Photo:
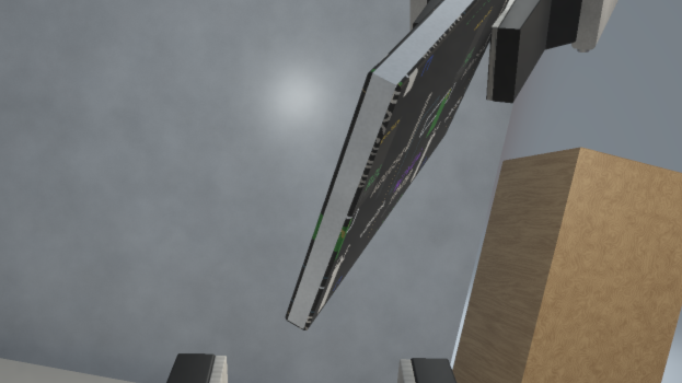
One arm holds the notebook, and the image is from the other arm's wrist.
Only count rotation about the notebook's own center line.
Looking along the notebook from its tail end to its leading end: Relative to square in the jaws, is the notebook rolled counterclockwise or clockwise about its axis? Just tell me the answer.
counterclockwise

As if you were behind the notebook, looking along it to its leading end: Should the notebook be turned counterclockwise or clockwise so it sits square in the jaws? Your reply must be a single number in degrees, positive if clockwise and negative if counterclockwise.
21

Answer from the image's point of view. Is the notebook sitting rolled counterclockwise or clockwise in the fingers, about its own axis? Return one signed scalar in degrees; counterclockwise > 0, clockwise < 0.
-21
